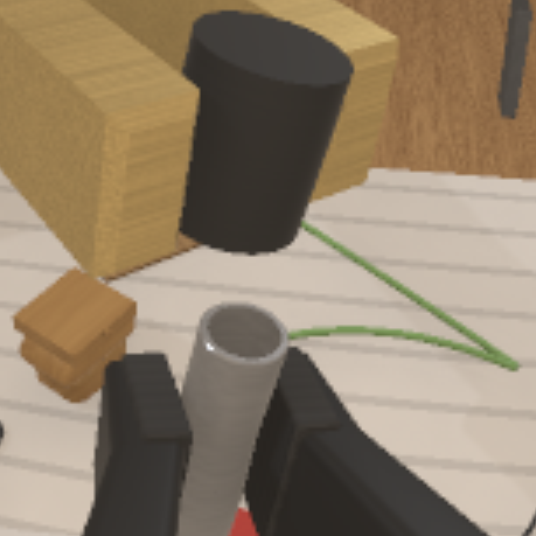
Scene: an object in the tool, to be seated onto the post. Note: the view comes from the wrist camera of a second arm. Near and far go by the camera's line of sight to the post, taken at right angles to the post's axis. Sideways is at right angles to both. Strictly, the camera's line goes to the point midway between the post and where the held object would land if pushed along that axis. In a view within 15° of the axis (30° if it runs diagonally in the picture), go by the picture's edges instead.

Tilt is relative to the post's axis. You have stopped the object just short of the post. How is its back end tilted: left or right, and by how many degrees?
Right, 4°
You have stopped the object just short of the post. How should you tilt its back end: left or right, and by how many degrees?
Left, 4°
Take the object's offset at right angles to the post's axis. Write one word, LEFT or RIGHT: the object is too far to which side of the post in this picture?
LEFT
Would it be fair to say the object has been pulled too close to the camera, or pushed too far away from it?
pulled
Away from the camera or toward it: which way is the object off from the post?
toward
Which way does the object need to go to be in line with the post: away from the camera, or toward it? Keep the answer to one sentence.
It needs to go away from the camera.
